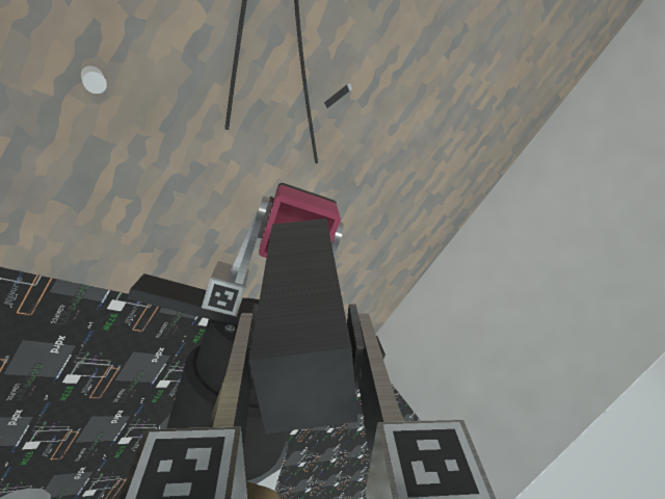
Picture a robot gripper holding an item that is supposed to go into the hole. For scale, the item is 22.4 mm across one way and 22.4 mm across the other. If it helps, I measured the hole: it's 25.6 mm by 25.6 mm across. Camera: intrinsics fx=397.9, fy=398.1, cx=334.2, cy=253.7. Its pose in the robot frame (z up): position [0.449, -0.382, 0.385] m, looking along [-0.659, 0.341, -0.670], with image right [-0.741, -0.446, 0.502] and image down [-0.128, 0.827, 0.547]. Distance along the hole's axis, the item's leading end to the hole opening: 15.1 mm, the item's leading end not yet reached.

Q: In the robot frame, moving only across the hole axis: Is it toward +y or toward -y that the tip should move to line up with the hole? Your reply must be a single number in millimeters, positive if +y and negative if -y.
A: 2.0
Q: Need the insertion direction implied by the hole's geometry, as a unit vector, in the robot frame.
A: [-0.48, 0.00, -0.88]
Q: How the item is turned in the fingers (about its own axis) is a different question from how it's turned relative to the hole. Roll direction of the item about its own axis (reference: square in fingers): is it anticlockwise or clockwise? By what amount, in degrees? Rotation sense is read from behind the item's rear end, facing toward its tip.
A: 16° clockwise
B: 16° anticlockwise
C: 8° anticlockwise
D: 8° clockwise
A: C
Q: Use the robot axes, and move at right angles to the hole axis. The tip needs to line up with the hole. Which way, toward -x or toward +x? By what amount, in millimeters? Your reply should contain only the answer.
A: +x, 0.6 mm
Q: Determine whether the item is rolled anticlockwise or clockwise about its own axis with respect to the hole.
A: Anticlockwise
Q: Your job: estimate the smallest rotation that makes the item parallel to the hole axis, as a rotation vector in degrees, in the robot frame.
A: [0, 0, 0]
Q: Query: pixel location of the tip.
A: (302, 246)
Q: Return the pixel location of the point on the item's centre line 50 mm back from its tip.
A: (304, 311)
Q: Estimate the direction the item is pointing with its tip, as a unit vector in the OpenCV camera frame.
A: [-0.08, -0.42, 0.90]
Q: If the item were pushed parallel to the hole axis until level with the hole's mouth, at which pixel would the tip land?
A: (302, 232)
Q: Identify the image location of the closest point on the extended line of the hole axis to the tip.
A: (299, 249)
